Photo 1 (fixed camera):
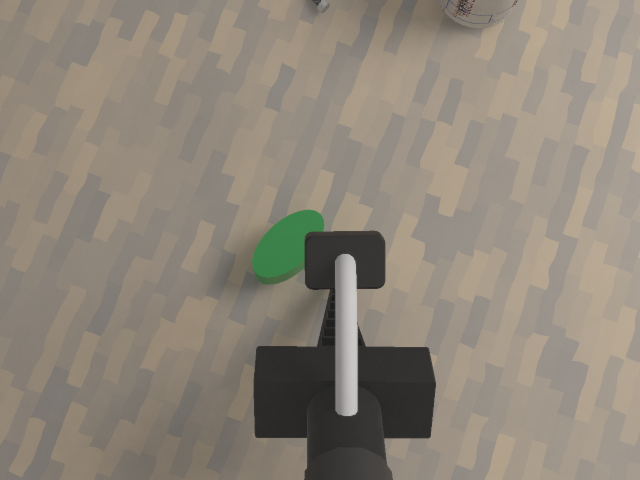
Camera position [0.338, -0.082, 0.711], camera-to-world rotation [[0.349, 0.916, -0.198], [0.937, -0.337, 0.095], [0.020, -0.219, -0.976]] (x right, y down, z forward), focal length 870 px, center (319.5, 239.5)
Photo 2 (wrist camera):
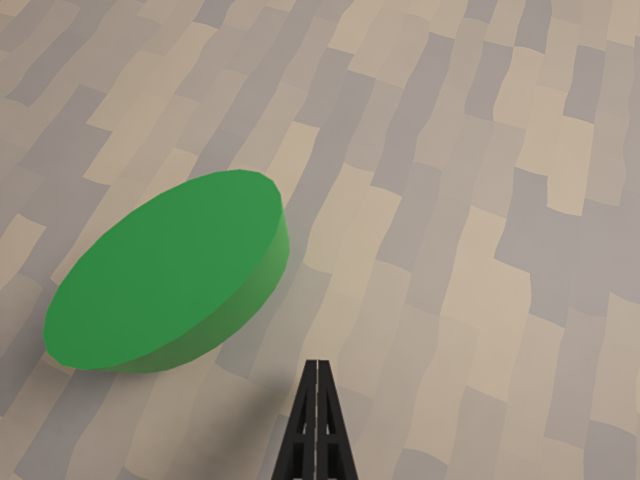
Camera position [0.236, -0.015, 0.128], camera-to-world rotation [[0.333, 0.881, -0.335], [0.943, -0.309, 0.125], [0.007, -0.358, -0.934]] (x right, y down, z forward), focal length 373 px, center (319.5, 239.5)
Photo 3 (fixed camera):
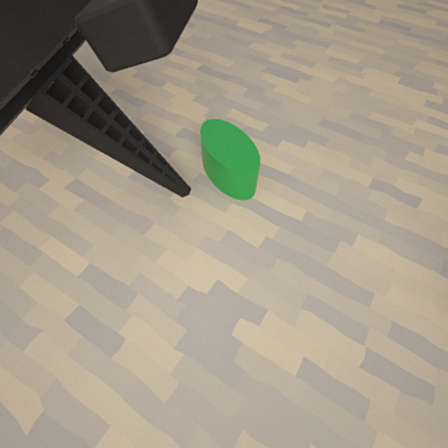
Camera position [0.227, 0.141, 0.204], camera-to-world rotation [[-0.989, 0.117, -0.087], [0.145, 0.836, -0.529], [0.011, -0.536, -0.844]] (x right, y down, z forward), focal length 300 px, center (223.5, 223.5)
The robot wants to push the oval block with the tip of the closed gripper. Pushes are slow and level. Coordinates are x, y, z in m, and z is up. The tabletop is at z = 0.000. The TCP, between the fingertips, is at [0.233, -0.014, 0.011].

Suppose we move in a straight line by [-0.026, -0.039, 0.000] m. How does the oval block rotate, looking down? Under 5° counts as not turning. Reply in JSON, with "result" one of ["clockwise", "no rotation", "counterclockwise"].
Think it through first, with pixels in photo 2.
The push goes from [317, 371] to [169, 332].
In photo 2, it goes mostly left.
The center of mass is at [190, 276]. Projected to the push's height, it's at [196, 281].
The push's line passes below the center of mass.
Pushing left, below the center of mass, turns it clockwise.
Answer: {"result": "clockwise"}
